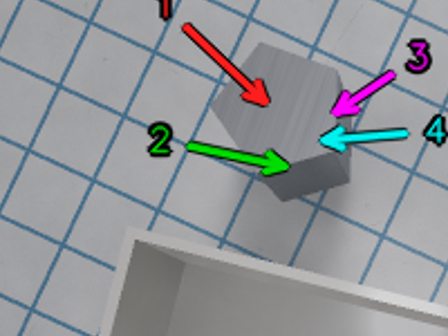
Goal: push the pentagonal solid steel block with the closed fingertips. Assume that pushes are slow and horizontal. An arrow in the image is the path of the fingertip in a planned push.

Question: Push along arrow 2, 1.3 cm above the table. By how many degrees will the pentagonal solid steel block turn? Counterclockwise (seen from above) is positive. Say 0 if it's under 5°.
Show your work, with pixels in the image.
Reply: The push goes from (190, 146) to (284, 166).
In the image, it goes mostly right.
The center of mass is at (291, 128). Projected to the push's height, it's at (296, 135).
The push's line passes below the center of mass.
Pushing right, below the center of mass, turns it counterclockwise.
Answer: 22
